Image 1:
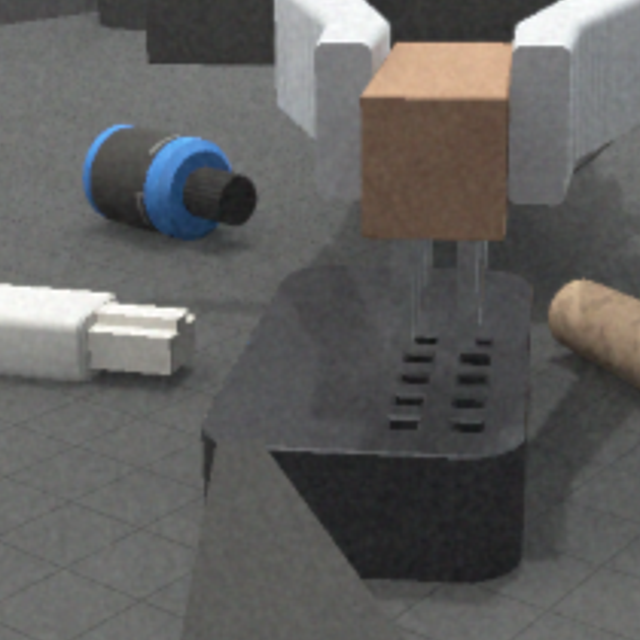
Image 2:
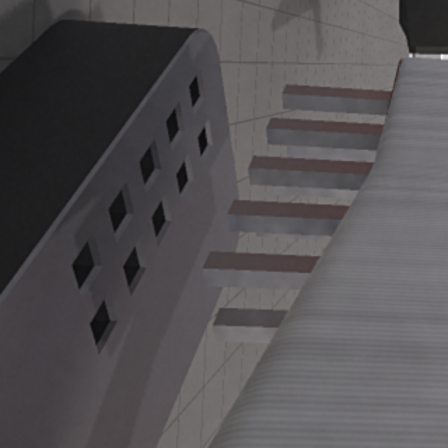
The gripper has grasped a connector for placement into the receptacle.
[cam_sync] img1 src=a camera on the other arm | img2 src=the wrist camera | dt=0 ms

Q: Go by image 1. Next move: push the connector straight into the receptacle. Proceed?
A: Yes. It's lined up and straight, so guide it straight in.
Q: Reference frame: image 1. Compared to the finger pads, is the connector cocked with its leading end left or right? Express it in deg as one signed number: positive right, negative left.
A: 0
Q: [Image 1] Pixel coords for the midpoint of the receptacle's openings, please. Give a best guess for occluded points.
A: [443, 378]
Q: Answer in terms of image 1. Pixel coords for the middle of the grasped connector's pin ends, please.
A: [443, 302]
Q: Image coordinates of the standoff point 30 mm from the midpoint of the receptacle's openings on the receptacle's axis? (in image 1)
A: [446, 165]
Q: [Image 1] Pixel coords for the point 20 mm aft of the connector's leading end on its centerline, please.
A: [444, 157]
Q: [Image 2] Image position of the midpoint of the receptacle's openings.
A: [156, 193]
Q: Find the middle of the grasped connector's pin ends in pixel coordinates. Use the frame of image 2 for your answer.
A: [255, 196]
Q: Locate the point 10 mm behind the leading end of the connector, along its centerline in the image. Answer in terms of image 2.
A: [340, 201]
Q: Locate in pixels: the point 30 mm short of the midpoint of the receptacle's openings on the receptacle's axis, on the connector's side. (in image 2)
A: [414, 206]
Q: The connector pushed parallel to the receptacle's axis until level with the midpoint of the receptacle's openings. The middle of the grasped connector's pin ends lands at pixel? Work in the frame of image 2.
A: [157, 191]
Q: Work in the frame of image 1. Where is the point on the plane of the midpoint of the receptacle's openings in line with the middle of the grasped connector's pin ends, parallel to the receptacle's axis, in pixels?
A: [442, 379]
